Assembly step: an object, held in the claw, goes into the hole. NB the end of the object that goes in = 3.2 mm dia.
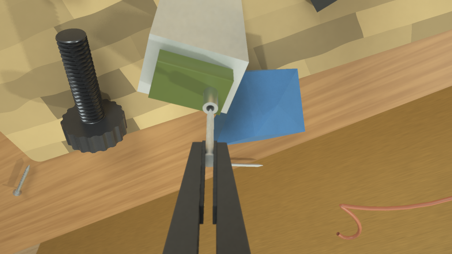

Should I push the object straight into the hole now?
Yes. It's lined up and straight, so guide it straight in.
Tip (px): (210, 109)
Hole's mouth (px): (210, 108)
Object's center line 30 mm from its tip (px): (209, 155)

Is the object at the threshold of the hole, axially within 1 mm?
Yes
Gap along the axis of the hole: 0 mm
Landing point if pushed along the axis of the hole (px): (210, 108)
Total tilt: 0°
